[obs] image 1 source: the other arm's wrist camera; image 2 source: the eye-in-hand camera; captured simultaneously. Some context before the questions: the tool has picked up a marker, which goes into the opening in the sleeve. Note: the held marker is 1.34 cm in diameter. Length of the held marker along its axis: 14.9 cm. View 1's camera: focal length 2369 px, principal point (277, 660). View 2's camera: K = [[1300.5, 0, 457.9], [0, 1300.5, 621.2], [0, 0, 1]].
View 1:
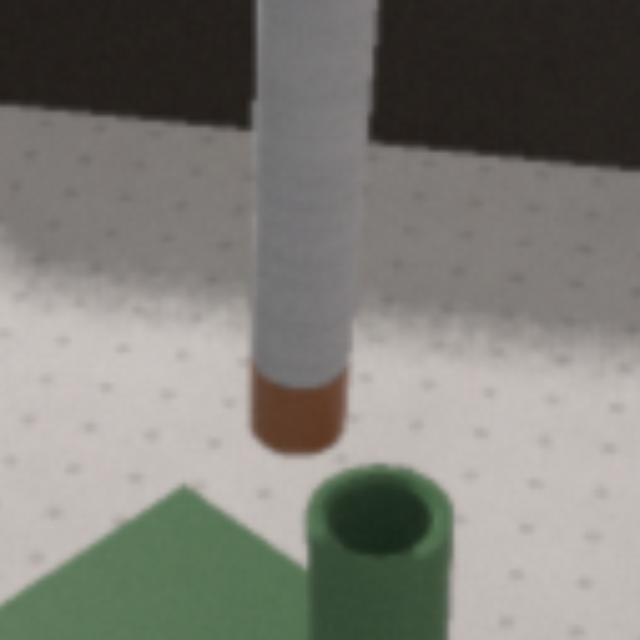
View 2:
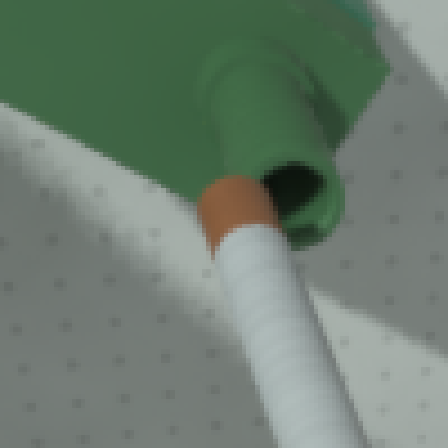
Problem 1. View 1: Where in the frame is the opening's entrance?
(379, 514)
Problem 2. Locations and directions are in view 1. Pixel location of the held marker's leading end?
(297, 424)
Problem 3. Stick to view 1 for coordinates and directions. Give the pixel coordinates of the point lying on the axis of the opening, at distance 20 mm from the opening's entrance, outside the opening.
(381, 401)
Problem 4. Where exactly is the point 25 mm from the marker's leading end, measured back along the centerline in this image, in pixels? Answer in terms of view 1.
(303, 295)
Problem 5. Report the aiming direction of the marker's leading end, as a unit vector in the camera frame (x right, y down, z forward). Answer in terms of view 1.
[-0.02, 0.58, 0.82]
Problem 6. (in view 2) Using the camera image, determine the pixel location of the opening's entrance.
(293, 202)
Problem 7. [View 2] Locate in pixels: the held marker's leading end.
(232, 204)
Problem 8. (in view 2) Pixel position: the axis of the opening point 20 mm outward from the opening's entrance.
(313, 258)
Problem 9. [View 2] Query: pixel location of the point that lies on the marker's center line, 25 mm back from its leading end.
(267, 295)
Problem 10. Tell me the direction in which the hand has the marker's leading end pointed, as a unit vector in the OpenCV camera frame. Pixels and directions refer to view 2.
[-0.32, -0.78, 0.53]
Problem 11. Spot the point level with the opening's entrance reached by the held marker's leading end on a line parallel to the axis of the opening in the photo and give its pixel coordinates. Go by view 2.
(225, 179)
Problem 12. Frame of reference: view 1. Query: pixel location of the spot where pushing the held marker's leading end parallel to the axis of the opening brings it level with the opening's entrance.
(298, 475)
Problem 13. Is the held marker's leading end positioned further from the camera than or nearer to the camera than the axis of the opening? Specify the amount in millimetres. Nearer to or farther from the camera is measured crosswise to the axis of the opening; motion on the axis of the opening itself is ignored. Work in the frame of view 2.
8.7 mm nearer
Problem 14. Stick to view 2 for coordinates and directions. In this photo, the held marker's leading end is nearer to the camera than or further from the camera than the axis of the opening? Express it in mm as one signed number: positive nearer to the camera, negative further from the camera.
8.7
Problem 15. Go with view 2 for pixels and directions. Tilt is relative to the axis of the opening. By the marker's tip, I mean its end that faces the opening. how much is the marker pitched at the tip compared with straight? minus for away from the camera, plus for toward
+9°
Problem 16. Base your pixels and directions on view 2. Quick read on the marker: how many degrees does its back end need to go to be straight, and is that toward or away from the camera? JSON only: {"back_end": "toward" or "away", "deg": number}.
{"back_end": "toward", "deg": 9}
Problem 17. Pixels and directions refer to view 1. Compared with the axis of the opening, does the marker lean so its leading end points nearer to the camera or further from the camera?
further
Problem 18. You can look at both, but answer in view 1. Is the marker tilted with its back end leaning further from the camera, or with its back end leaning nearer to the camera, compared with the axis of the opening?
nearer
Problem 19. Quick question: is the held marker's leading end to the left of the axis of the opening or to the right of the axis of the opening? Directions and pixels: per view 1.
left
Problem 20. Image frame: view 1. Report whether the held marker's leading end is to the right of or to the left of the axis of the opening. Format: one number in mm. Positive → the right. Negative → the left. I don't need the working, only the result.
-11.3
